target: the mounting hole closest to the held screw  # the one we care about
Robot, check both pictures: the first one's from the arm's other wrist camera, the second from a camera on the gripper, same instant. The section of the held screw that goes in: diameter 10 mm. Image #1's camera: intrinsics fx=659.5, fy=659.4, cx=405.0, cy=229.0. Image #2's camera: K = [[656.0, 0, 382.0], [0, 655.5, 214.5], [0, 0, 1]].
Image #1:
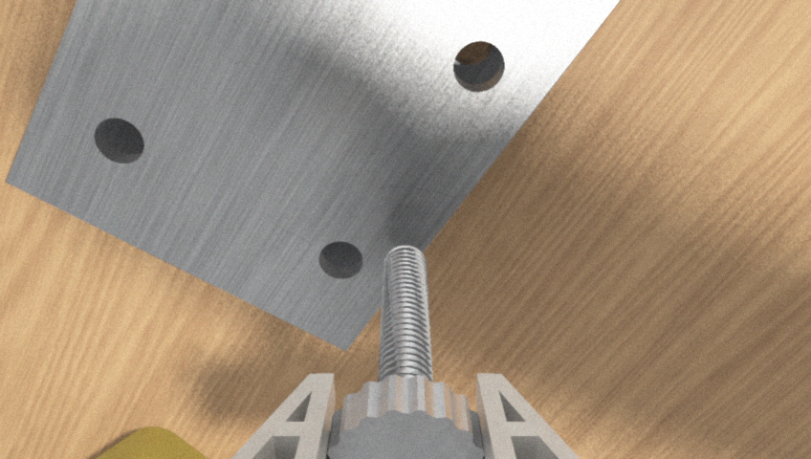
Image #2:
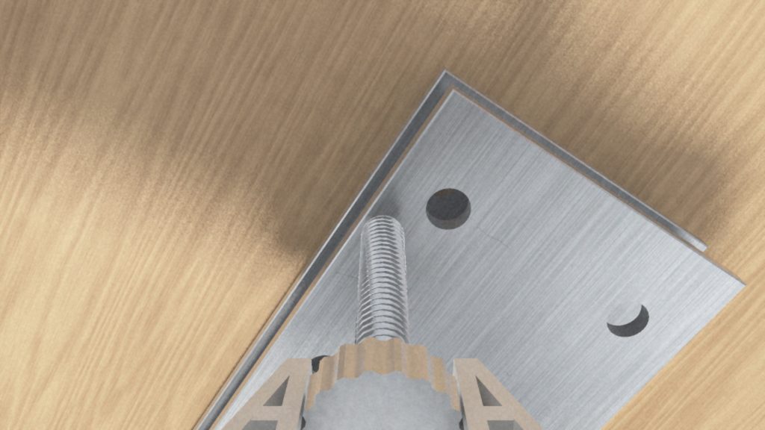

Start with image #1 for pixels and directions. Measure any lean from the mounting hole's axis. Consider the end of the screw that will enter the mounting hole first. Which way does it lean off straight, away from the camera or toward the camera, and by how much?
Away from the camera, 3°
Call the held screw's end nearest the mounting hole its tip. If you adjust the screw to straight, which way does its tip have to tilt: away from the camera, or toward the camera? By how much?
Toward the camera, 3 degrees
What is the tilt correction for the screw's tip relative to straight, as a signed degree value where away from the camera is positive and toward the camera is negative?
-3°
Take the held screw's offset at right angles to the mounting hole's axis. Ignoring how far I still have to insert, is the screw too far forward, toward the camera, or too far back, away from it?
It's too far forward.
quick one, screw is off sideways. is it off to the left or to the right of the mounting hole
to the right
